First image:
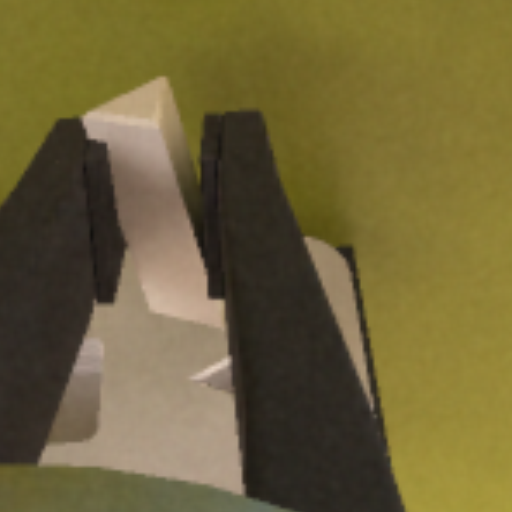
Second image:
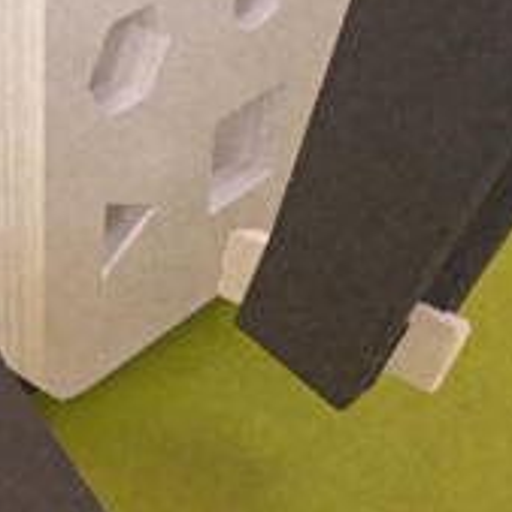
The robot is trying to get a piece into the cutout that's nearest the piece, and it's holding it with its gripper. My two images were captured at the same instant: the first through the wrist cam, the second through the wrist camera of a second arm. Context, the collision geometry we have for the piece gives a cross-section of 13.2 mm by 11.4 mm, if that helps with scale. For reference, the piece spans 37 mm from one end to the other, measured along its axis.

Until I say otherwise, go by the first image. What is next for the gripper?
Swing the piece's rear end 10.1° right and 5.3° towards the camera, pivoting on its tip. Turn it 2.4° counterclockwise, as seen from its rear end. Move the piece 6 mm right and 1 mm away from the camera. Then push it straight in.
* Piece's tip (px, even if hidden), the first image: (201, 305)
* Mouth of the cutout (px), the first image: (247, 373)
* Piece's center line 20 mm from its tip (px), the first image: (167, 201)
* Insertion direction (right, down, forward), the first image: [0.01, 0.82, 0.57]
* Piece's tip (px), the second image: (233, 250)
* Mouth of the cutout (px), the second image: (123, 228)
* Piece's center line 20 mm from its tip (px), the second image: (349, 302)
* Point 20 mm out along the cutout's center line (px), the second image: (219, 280)
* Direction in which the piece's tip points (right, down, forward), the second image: [-0.79, -0.39, 0.47]
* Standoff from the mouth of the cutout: 18 mm
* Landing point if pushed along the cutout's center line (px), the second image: (147, 206)
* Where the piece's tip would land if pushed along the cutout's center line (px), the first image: (208, 384)
